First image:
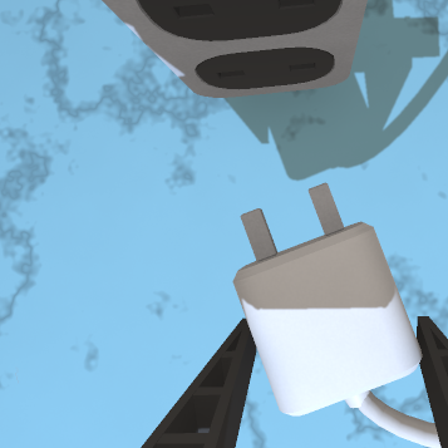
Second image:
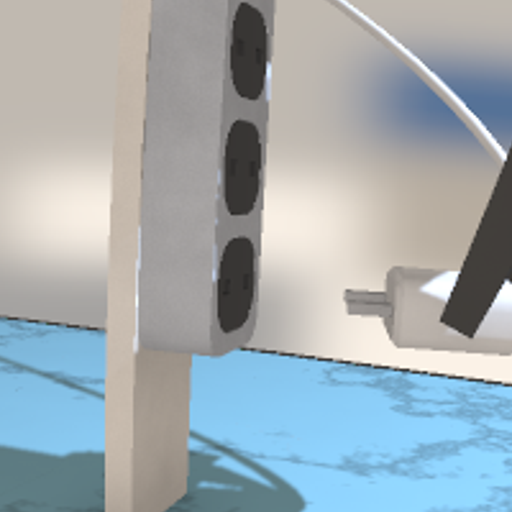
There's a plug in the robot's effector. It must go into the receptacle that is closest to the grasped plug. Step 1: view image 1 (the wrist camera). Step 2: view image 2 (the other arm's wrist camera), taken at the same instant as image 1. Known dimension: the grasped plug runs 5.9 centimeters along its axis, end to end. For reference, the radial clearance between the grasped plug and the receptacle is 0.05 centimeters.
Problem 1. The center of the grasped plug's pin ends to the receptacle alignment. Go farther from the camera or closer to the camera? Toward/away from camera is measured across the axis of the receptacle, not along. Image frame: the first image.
Closer

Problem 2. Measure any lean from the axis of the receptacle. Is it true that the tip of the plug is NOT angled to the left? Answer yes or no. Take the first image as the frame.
no

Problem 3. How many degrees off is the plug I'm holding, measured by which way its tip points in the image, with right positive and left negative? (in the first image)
-15°

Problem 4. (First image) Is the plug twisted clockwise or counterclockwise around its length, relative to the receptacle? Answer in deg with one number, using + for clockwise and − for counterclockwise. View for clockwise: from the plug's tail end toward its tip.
-2
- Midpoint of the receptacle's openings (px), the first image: (267, 71)
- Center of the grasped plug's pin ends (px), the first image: (284, 198)
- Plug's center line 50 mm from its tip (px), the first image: (342, 353)
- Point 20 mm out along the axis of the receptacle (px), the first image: (273, 135)
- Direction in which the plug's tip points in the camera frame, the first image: [-0.36, -0.93, 0.06]
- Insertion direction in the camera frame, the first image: [-0.11, -0.99, 0.07]
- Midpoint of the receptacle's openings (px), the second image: (237, 284)
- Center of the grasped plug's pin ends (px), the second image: (345, 301)
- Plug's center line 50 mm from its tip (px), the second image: (486, 312)
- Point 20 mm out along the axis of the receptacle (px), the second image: (291, 289)
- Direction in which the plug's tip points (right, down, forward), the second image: [-1.00, -0.07, 0.01]
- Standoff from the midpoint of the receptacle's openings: 39.5 mm
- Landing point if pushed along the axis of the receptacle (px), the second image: (237, 291)
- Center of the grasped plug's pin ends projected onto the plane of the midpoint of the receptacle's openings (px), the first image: (271, 73)

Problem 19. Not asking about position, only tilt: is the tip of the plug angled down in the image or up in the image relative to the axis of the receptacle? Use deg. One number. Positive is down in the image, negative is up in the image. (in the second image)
1
